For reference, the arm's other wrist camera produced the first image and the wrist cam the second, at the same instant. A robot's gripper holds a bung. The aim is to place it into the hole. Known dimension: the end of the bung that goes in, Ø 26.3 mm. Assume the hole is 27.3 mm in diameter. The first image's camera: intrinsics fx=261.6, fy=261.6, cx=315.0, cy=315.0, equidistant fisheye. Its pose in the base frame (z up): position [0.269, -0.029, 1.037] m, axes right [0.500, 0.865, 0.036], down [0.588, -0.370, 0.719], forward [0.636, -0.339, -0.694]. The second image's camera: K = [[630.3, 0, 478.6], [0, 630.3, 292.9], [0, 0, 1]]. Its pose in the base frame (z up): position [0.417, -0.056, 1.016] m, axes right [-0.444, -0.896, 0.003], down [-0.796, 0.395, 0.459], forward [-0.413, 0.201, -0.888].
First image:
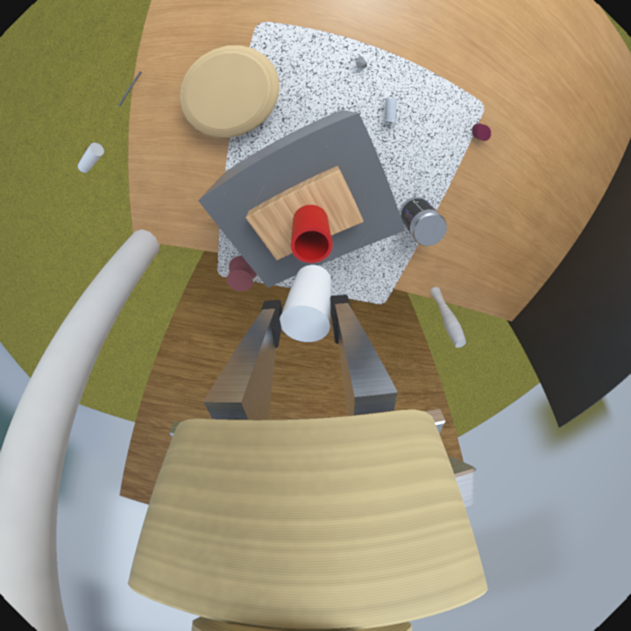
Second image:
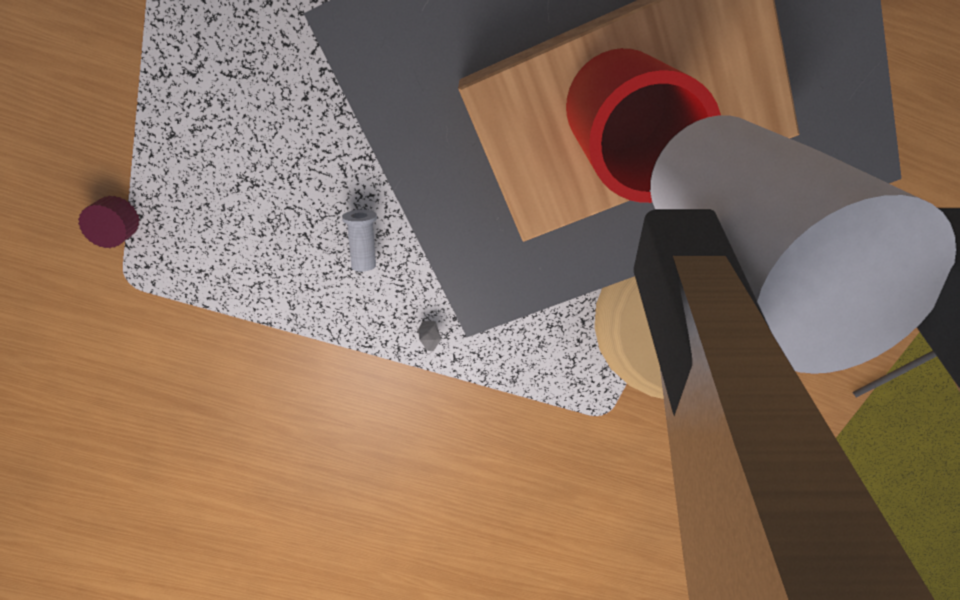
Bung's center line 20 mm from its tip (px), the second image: (764, 219)
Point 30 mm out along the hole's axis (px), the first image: (312, 267)
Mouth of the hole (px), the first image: (311, 245)
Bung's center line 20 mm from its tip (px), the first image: (309, 298)
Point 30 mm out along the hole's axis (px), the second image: (691, 174)
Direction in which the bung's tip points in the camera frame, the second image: [-0.14, -0.52, 0.84]
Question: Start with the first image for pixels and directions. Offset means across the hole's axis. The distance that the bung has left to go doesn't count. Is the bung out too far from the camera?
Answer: Yes
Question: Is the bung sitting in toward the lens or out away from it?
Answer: out
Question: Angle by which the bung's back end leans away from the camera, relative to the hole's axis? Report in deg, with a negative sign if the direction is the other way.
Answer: -3.9
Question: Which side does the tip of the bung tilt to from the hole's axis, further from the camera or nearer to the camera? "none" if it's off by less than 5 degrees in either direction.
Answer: none
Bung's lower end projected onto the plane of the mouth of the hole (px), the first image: (312, 248)
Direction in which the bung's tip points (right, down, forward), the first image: [0.11, -0.67, 0.73]
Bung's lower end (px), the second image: (709, 176)
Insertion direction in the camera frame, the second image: [0.00, -0.46, 0.89]
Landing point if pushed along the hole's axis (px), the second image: (656, 128)
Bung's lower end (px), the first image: (313, 280)
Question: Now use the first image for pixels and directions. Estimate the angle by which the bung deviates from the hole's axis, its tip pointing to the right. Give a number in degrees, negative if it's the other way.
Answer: 8.2
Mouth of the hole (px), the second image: (655, 139)
